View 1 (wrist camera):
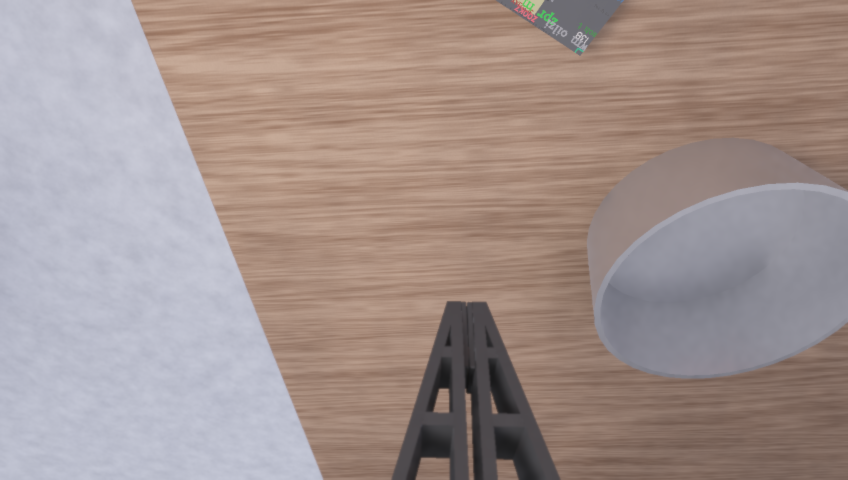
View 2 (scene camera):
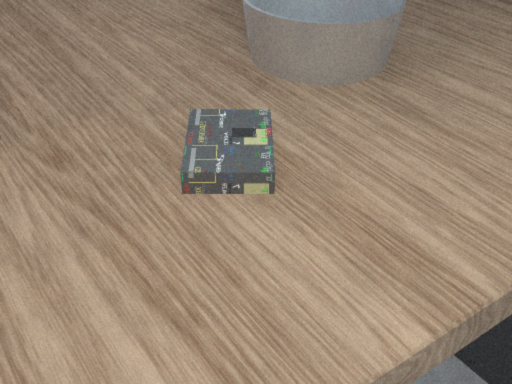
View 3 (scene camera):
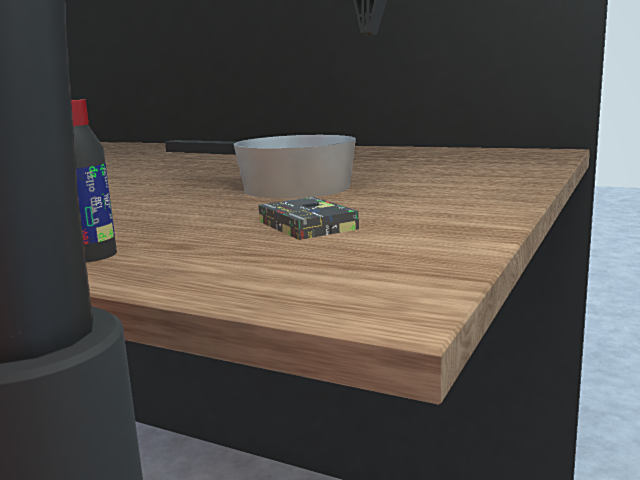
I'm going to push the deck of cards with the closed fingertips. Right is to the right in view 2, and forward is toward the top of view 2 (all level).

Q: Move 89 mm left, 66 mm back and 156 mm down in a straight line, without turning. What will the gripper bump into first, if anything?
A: Nothing
